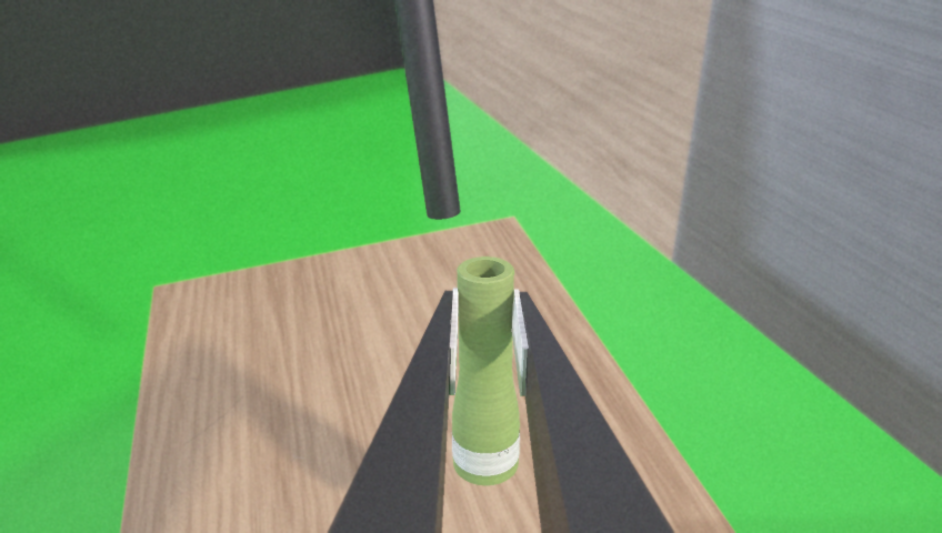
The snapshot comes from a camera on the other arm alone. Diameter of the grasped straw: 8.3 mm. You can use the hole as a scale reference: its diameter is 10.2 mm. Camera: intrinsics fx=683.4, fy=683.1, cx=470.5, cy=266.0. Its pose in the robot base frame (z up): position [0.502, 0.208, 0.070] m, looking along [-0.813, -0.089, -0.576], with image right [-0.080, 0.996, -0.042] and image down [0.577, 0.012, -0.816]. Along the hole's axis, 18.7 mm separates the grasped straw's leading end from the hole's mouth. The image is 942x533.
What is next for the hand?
Swing the grasped straw's tail end 6 degrees to the right and 2 degrees toward the viewer, pivoting on its tip. Shift the grasped straw 10 mm to the right and 7 mm away from the viewer. Then guide it straight in.
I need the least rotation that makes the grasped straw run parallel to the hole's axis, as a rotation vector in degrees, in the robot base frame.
[-6, 2, -1]
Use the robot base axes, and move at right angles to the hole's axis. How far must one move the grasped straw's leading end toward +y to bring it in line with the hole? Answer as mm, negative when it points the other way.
10
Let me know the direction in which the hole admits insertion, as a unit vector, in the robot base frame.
[0.14, -0.02, -0.99]
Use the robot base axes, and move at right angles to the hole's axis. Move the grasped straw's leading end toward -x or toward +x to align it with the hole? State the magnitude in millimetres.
-x, 8 mm
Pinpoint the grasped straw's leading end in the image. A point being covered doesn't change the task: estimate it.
(443, 213)
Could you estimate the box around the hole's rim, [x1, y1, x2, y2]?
[466, 259, 504, 277]
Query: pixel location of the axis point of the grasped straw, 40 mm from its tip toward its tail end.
(419, 40)
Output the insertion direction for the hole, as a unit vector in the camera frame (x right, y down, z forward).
[0.01, 0.89, 0.45]
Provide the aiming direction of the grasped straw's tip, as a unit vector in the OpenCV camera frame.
[0.11, 0.90, 0.42]
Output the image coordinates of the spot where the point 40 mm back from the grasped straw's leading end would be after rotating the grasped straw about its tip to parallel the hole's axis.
(438, 40)
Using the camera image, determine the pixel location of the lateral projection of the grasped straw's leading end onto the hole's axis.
(485, 201)
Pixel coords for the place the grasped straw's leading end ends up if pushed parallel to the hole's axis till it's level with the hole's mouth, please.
(445, 281)
